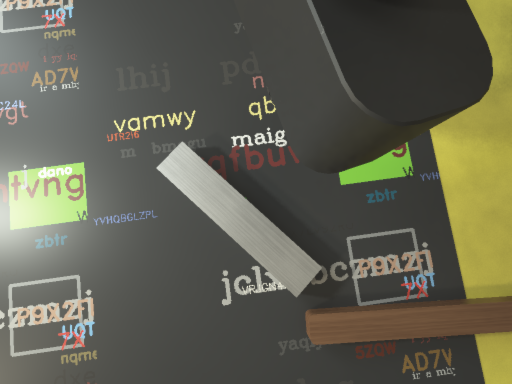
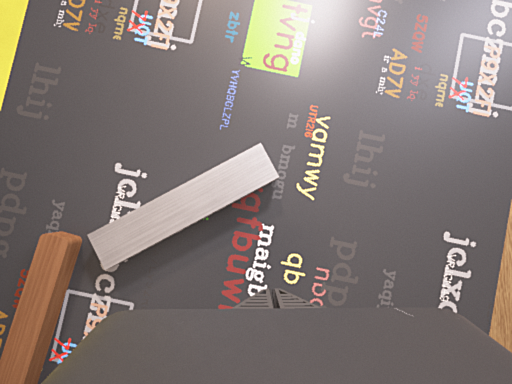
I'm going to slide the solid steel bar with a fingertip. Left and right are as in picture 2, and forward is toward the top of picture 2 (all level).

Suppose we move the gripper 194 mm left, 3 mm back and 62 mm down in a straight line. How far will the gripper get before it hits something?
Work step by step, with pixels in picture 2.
Path of the gripper's tip: (271, 292) to (17, 272)
Height above the table: 71 mm to 9 mm
After 173 mm, a finger hits the hammer at (45, 277).
Answer: About 173 mm
